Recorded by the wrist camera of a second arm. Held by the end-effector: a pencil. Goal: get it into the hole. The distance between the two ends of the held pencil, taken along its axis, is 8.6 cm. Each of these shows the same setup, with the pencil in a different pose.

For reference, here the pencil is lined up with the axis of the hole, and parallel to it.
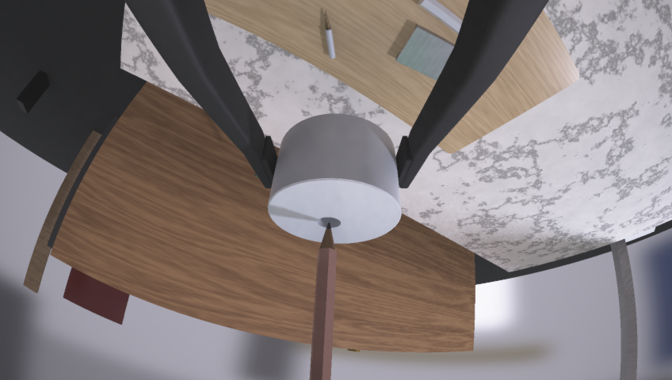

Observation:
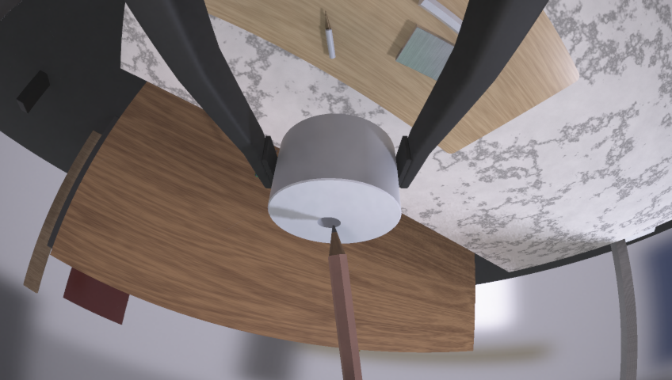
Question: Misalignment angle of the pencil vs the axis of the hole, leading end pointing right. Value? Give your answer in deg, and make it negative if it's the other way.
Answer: -9.7
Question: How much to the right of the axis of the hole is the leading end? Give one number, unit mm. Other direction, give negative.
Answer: 1.9
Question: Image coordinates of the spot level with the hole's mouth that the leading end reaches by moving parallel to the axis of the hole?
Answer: (333, 221)

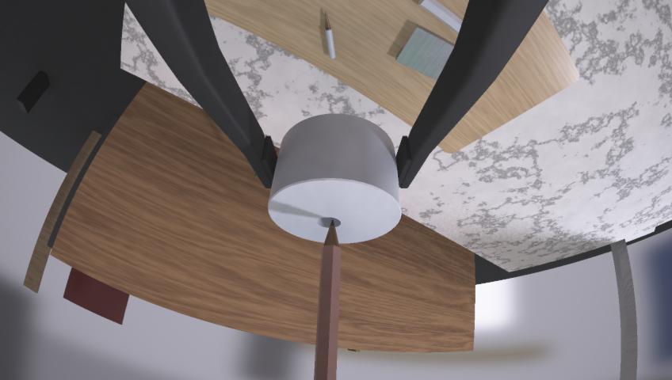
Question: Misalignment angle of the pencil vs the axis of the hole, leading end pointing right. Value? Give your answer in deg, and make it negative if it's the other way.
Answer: -0.2
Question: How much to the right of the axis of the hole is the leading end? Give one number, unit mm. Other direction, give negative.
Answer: 1.5
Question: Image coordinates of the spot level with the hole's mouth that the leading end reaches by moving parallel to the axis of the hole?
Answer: (332, 220)

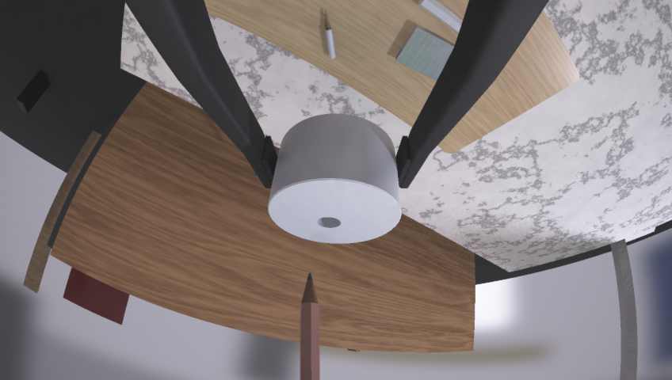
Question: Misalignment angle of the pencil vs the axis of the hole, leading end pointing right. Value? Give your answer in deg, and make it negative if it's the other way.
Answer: -3.6
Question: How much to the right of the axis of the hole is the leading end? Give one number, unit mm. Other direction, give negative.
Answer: -6.4
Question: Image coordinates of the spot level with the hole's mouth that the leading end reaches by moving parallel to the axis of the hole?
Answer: (313, 226)

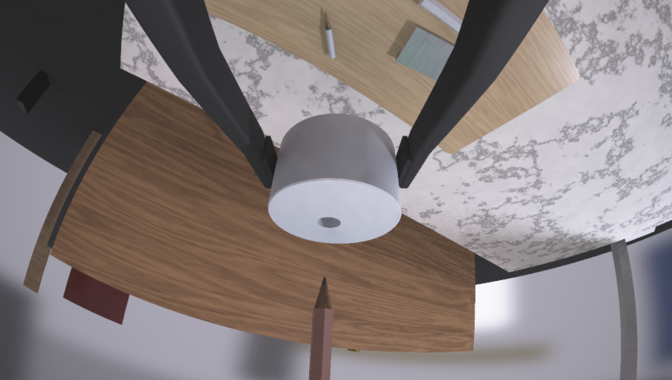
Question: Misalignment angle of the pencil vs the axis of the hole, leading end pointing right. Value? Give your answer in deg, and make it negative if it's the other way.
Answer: -0.1
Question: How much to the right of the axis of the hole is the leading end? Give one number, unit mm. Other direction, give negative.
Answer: -0.4
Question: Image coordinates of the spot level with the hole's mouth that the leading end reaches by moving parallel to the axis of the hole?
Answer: (328, 222)

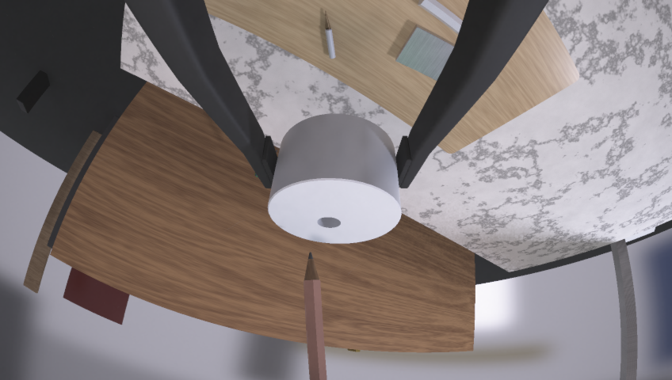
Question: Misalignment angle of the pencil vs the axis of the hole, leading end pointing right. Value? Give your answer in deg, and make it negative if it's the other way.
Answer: -7.1
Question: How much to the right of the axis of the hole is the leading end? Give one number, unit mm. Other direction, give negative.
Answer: -7.1
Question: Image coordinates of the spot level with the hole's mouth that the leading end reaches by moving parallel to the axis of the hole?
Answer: (312, 233)

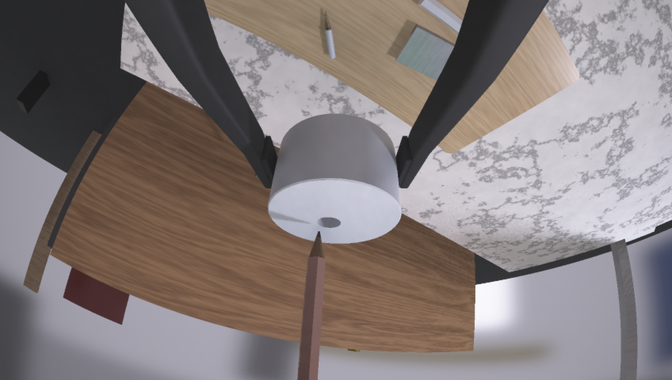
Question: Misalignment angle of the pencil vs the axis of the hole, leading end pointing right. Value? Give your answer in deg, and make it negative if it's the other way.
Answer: 0.6
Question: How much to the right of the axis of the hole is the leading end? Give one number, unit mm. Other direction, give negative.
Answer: -4.0
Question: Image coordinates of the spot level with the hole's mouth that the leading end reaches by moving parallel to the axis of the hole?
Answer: (319, 225)

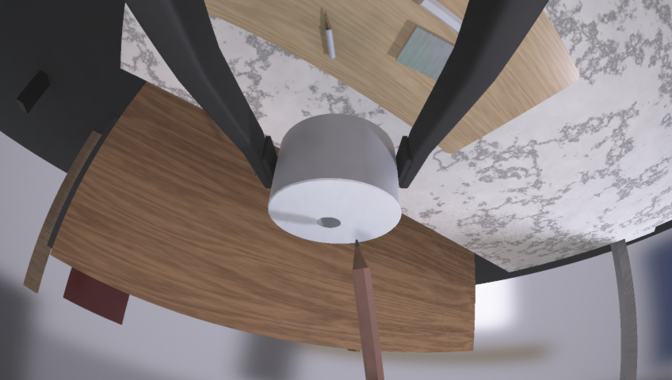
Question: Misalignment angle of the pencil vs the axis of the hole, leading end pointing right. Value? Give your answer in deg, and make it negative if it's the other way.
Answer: -9.3
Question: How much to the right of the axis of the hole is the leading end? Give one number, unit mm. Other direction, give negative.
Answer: 11.9
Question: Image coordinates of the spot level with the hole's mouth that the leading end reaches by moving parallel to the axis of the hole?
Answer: (356, 228)
